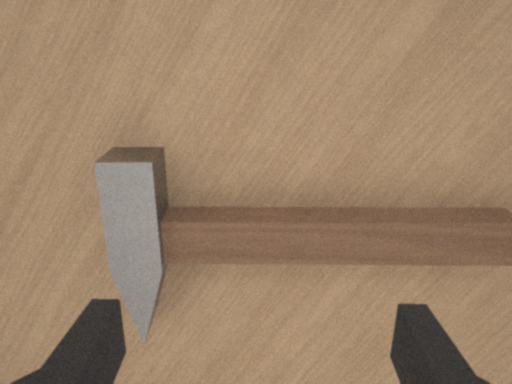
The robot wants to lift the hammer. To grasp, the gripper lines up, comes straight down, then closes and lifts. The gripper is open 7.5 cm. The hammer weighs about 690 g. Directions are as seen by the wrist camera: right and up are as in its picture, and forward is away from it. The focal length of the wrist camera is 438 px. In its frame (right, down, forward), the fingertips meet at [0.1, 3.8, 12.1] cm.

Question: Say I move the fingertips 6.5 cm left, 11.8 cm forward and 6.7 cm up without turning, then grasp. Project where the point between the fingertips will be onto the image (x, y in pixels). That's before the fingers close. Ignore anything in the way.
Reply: [138, 139]

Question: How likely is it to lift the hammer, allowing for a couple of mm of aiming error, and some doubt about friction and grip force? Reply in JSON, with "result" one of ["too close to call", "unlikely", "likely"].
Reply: {"result": "too close to call"}

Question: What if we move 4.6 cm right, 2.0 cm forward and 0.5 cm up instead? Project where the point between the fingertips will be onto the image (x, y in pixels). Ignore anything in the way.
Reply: [400, 292]

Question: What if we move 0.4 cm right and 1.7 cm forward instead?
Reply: [270, 312]
